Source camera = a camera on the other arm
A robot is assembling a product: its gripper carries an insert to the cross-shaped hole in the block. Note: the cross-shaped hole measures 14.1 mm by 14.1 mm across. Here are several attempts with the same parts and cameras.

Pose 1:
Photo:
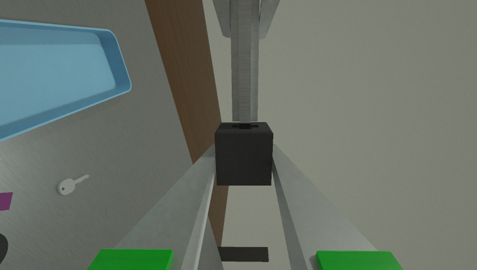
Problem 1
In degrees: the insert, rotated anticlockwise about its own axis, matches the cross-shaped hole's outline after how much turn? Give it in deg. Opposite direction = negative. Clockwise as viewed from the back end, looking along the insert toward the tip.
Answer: 0.0

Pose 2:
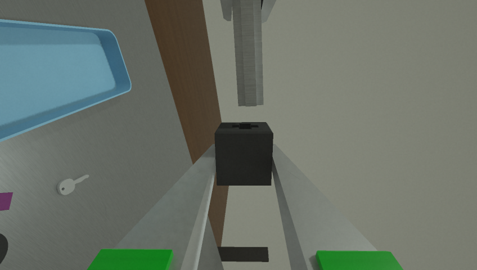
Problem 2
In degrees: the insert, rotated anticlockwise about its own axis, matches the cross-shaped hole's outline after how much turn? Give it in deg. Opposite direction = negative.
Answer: 0.0

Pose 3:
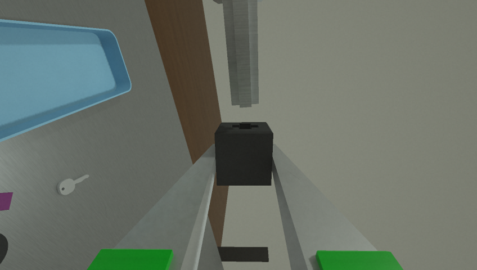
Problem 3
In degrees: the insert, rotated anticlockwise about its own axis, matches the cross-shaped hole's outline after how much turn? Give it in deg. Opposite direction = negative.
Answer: -1.9

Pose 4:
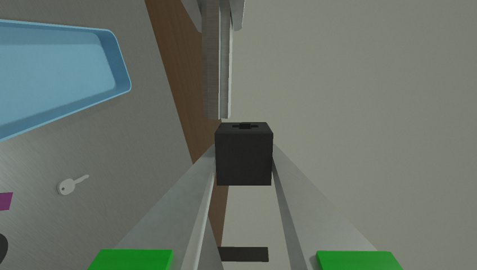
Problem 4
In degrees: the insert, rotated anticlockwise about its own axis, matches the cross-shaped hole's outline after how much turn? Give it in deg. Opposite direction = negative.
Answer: +9.7

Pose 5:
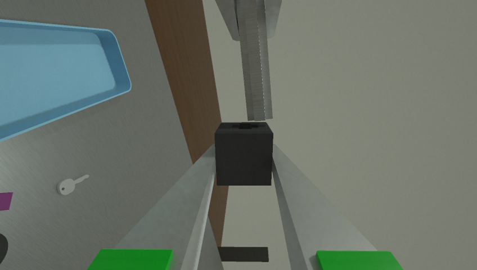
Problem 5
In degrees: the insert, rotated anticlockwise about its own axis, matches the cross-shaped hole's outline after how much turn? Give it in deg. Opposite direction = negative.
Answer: +6.7

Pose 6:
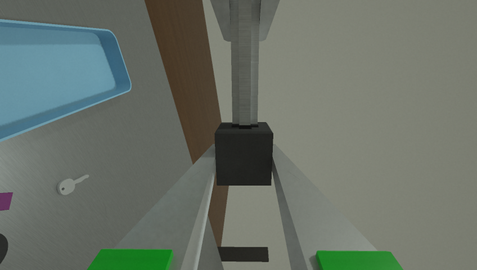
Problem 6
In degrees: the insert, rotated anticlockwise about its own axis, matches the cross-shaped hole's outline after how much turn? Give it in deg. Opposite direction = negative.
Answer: 0.0

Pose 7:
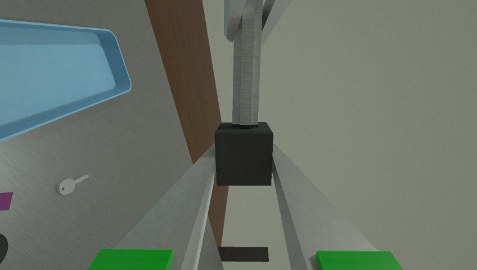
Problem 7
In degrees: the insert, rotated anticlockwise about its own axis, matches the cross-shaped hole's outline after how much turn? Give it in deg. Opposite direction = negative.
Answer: -1.3

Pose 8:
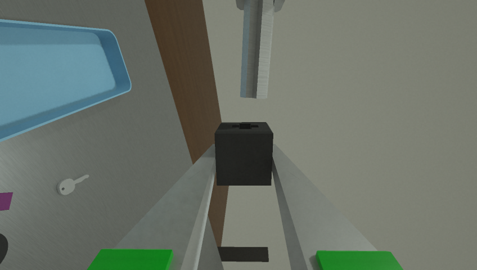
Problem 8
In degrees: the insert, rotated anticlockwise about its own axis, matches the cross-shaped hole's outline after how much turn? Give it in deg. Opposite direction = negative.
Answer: -30.6
